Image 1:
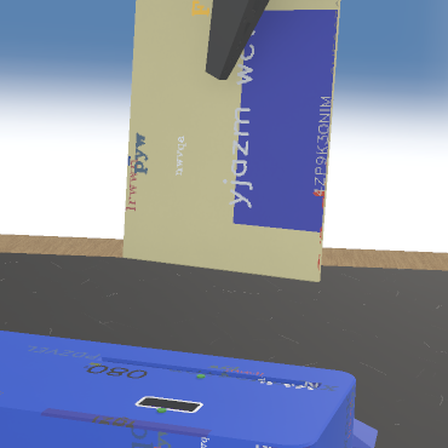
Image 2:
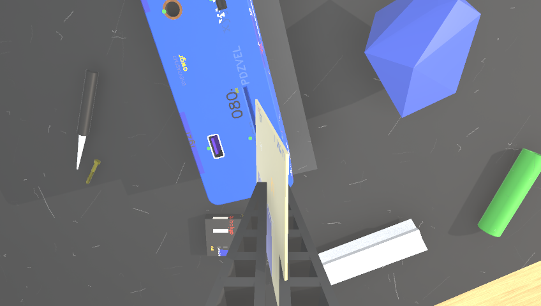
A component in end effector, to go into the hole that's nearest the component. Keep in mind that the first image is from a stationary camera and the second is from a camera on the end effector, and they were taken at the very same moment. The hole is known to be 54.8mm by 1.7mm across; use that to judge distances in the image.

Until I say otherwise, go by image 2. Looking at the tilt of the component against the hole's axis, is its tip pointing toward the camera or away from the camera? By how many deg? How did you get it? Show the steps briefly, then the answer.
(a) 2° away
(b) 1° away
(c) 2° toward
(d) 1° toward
If it were straight, the component would be seen about 20° from end-on
It's seen about 18° from end-on
Its tail end leans 20 - 18 = 2° toward the camera, so its tip points away from the camera
=> a

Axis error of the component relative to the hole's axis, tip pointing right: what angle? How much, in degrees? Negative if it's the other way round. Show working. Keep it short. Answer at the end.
Tip at (257, 154)
50 mm back along its center line: (269, 196)
If it were straight, that would be at (251, 201)
The difference has a component of 17.1 px right
At about 2.82 px/mm, that's 17.1 / 2.82 = 6.1 mm
Its tail end leans asin(6.1 / 50) = 7° that way, so its tip points left
=> -7

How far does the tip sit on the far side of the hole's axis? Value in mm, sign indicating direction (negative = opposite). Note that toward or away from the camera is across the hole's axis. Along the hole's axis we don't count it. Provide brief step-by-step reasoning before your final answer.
Image 2: tip at (257, 154), hole at (257, 136)
Image 1: tip at (216, 269), hole at (207, 371)
Let g be the gap along the axis, d the offset away from image 2's camera, and s the offset to the right in image 2
s ≈ 0.7 mm
In image 2 it looks 8.9 mm out along the axis: 0.29 g + 0.96 d - 0.01 s = 8.9
In image 1 it looks 23.9 mm out along the axis: 0.95 g - 0.21 d + 0.24 s = 23.9
Solving: g = 25.3 mm, d = 1.6 mm
=> 1.6

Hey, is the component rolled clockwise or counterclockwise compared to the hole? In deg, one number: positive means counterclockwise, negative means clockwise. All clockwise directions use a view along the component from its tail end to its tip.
-14

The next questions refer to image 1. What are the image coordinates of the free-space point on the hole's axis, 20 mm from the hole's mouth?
(208, 290)

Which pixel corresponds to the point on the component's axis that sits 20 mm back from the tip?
(221, 183)

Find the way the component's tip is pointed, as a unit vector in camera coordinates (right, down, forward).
[-0.08, 0.99, 0.11]

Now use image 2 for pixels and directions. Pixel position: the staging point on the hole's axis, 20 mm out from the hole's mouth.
(256, 147)

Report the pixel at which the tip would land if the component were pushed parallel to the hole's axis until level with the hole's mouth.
(258, 139)

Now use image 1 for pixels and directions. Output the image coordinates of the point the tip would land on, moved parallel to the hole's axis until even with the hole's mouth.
(214, 372)
